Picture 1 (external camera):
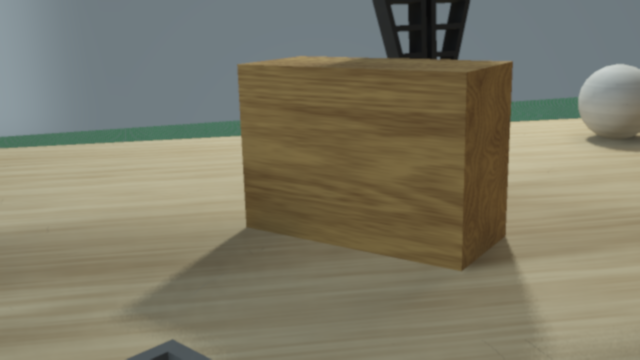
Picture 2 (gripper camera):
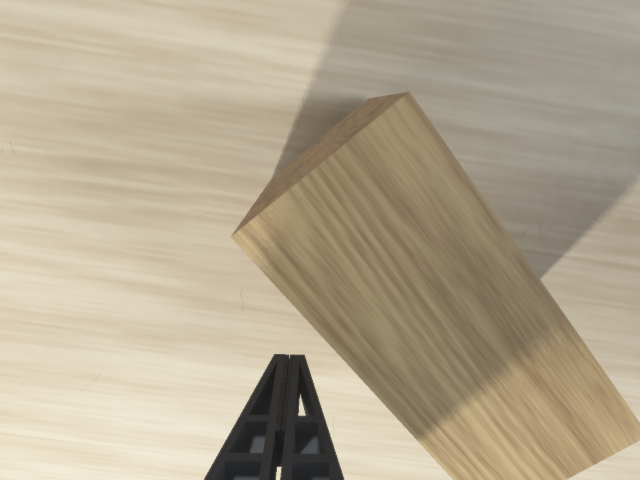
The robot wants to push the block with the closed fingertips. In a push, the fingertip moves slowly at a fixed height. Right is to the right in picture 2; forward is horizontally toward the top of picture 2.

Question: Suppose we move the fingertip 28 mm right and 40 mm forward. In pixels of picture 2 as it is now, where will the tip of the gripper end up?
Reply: [376, 260]

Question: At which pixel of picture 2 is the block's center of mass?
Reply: [420, 280]

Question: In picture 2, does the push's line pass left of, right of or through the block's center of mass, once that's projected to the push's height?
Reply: Left of it

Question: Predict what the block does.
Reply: It slides, and turns clockwise by about 10° (seen from above).

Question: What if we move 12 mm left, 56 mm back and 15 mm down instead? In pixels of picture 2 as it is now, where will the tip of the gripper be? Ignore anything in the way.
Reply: [266, 462]

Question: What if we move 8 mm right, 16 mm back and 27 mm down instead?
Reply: [316, 364]

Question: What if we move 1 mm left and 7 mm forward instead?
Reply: [285, 352]

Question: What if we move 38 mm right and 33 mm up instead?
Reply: [425, 448]

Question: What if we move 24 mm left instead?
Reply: [217, 370]

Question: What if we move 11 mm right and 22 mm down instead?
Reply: [321, 336]
